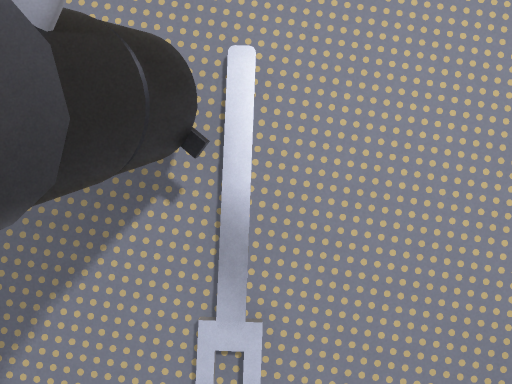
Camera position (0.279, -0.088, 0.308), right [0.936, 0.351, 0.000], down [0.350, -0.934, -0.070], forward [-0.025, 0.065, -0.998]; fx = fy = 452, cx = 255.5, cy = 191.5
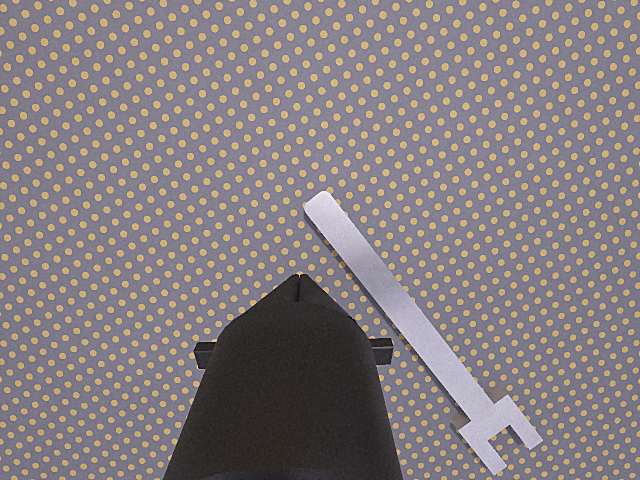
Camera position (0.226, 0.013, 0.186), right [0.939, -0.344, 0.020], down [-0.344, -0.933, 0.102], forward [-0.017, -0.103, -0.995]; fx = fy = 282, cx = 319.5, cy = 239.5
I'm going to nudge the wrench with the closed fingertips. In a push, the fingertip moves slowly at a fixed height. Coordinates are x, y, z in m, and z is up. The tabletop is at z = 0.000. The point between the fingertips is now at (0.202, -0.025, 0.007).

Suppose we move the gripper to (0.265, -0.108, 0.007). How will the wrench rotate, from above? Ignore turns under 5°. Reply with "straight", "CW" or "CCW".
straight
